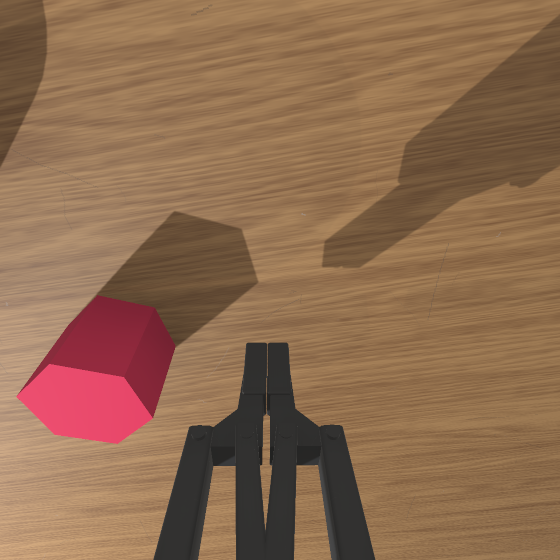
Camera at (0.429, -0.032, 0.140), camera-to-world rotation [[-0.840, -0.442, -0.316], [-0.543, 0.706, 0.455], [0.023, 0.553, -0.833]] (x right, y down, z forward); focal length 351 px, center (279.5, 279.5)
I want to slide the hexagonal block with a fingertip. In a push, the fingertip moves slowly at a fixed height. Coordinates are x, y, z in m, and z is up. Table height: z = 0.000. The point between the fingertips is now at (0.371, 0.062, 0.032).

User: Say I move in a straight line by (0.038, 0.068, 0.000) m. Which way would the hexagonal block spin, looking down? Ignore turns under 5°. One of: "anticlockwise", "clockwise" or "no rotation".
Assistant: clockwise

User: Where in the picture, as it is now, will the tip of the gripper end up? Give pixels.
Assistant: (125, 410)

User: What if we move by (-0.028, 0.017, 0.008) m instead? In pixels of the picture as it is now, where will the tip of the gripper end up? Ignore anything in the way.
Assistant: (300, 412)

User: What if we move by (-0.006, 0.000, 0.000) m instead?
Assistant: (278, 358)
